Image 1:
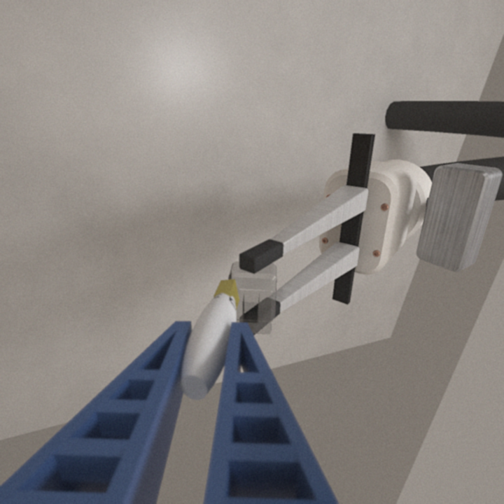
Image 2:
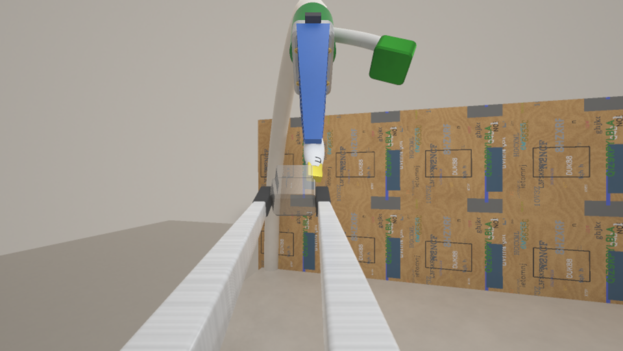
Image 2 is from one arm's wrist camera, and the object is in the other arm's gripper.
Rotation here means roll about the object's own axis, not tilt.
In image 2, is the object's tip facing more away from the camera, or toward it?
Toward
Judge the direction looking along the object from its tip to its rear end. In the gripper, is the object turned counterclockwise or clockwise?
Clockwise
